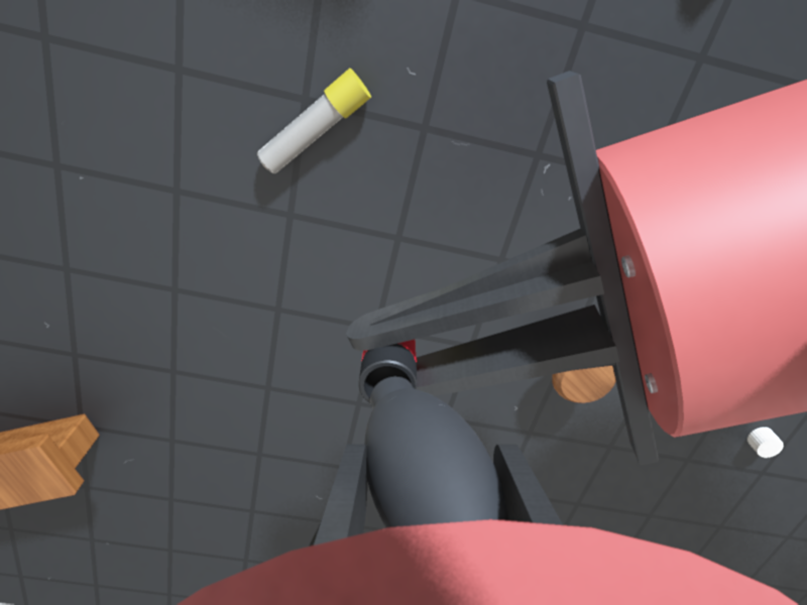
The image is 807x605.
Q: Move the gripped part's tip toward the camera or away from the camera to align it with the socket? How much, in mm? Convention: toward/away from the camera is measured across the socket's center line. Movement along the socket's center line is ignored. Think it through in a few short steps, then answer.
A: Tip at [391, 394], socket at [387, 386]
Gap along the axis ≈ 1.9 mm
Pushed straight in, it lands at [391, 390]
Its miss has a component of 4.5 px away from the camera
Scale that way ≈ 2.99 px/mm
Offset = 4.5 / 2.99 = 1.5 mm
Answer: Toward, 1.5 mm

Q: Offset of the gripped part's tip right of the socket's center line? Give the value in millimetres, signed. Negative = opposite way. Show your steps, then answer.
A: Tip at [391, 394], socket at [387, 386]
Gap along the axis ≈ 1.9 mm
Pushed straight in, it lands at [391, 390]
Its miss has a component of 4.2 px right
Scale that way ≈ 3.62 px/mm
Offset = 4.2 / 3.62 = 1.2 mm
Answer: 1.2

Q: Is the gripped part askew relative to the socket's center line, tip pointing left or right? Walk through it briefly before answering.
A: Tip at [391, 394]
30 mm back along its center line: [428, 472]
If it were straight, that would be at [387, 477]
The difference has a component of 41.0 px right
At about 4.52 px/mm, that's 41.0 / 4.52 = 9.1 mm
Its tail end leans asin(9.1 / 30) = 18° that way, so its tip points left
Answer: Left
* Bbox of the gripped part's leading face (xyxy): [370, 376, 411, 412]
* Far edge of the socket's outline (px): [386, 405]
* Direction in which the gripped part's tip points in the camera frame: [-0.30, -0.42, 0.86]
